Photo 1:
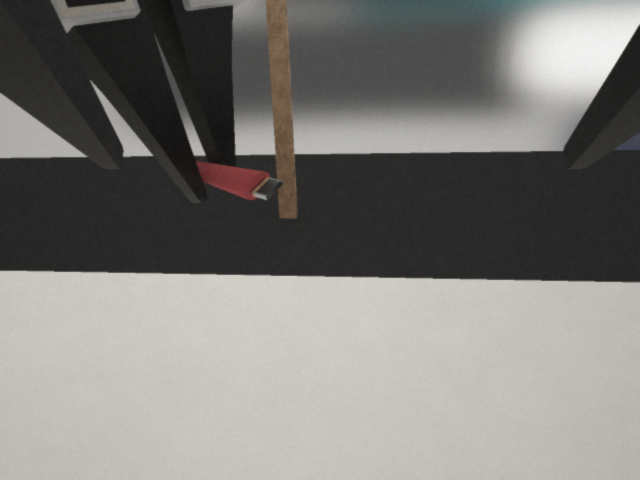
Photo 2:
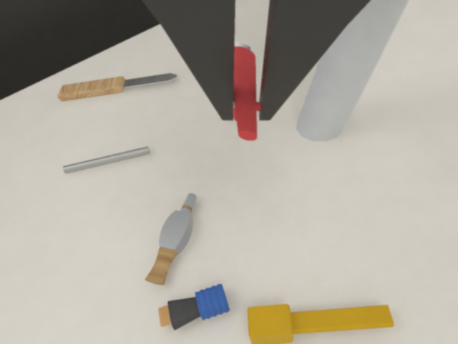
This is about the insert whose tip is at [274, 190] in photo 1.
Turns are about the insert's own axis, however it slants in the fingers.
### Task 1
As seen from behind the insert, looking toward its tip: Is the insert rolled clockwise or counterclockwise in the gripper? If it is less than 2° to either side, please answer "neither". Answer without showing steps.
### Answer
Clockwise
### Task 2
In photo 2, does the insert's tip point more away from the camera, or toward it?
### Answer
Away
